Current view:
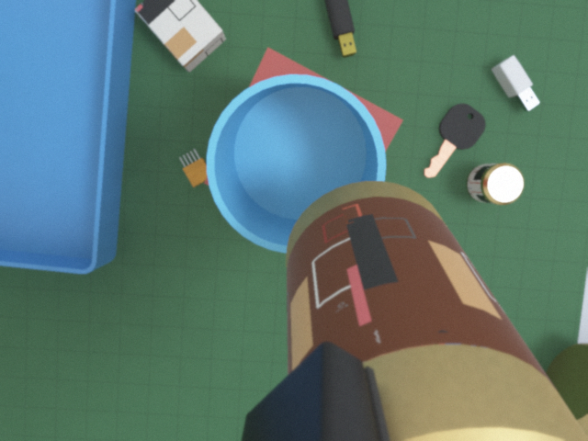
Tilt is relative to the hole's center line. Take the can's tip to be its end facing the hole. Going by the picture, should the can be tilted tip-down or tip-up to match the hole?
tip-down
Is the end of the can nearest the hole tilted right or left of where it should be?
left
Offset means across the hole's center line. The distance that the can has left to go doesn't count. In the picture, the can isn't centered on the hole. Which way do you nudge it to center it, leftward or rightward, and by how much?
Leftward, 23.7 mm
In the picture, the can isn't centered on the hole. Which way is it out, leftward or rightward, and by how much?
Rightward, 23.7 mm
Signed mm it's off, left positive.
-23.7 mm
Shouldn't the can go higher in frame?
Yes
